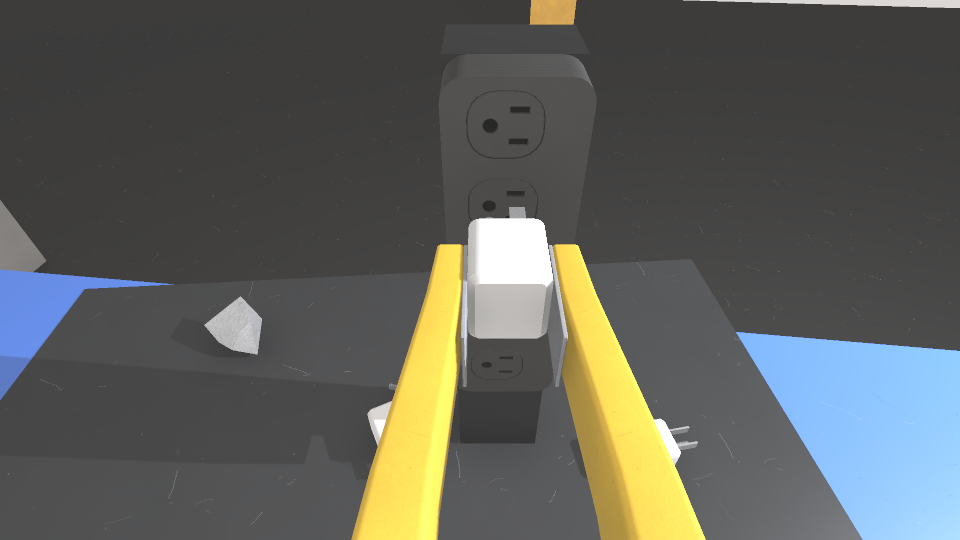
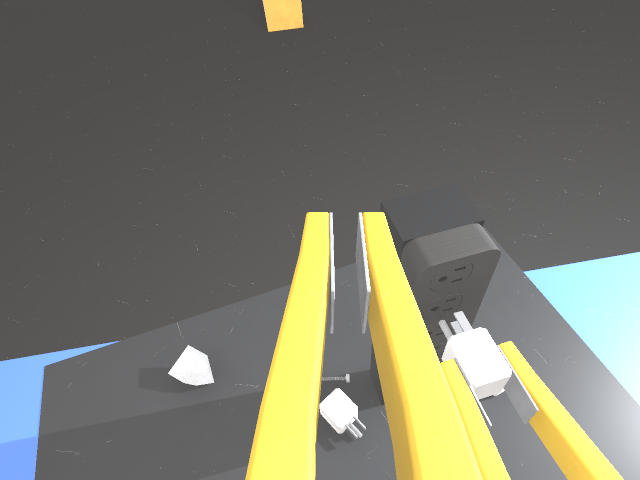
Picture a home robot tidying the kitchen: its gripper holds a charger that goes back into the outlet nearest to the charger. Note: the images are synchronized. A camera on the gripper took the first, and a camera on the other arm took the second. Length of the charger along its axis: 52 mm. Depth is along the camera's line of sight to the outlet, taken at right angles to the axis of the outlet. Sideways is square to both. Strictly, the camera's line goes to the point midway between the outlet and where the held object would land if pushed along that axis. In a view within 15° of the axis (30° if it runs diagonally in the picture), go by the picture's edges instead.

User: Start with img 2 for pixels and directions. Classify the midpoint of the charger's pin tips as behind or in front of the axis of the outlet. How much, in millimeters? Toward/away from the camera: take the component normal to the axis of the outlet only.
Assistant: behind, 0.2 mm
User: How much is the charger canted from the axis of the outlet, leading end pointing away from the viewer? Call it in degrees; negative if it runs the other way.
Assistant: 0
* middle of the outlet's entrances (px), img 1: (502, 206)
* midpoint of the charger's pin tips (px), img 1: (503, 220)
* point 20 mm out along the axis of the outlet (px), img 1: (504, 235)
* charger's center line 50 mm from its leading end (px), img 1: (508, 308)
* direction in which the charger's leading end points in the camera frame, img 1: [0.00, -0.66, 0.75]
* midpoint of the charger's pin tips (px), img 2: (449, 318)
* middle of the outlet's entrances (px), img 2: (442, 307)
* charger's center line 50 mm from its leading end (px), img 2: (486, 386)
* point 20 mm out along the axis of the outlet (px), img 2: (456, 331)
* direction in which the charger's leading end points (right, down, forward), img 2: [-0.27, -0.71, 0.65]
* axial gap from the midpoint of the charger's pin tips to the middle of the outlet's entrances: 9.9 mm
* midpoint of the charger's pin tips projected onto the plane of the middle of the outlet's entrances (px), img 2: (442, 307)
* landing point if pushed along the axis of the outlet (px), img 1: (502, 207)
